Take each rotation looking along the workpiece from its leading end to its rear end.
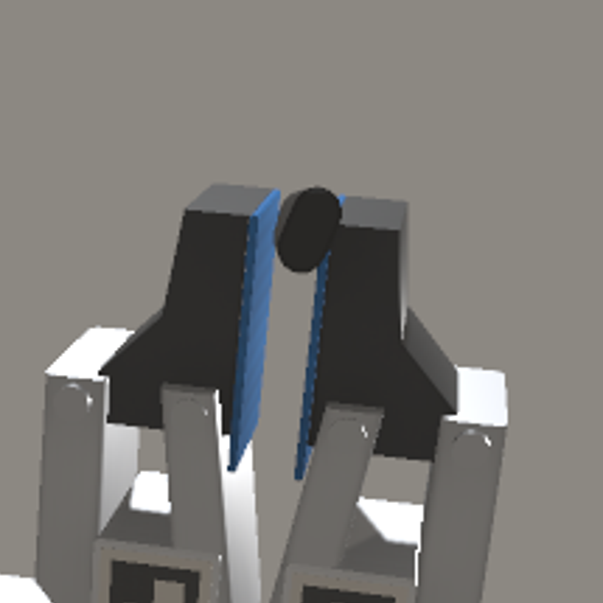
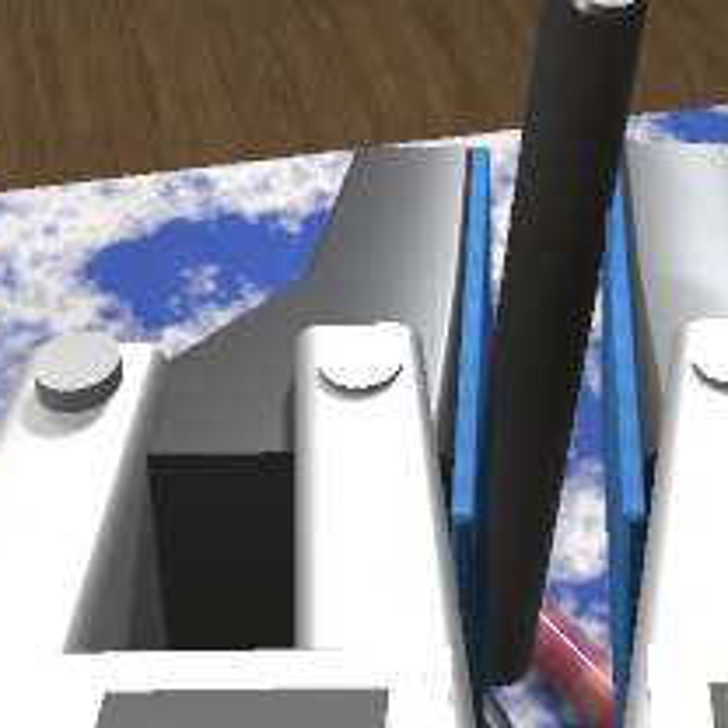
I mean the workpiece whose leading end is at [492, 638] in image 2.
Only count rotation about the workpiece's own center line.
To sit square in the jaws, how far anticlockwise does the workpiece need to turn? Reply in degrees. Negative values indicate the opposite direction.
18
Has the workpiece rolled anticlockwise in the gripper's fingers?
No
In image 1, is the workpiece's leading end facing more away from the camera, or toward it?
Toward
